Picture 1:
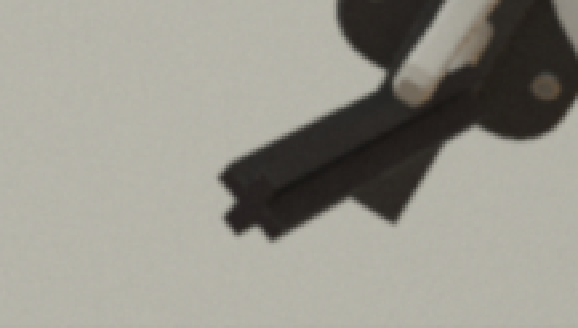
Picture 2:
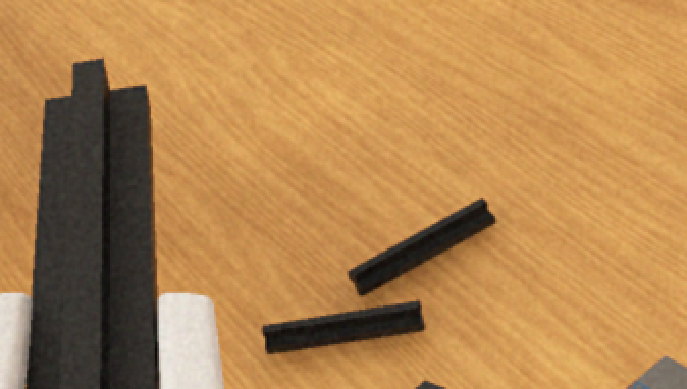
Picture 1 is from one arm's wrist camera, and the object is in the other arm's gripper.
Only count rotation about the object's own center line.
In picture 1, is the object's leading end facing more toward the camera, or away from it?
toward
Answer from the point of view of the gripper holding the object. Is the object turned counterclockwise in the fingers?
yes
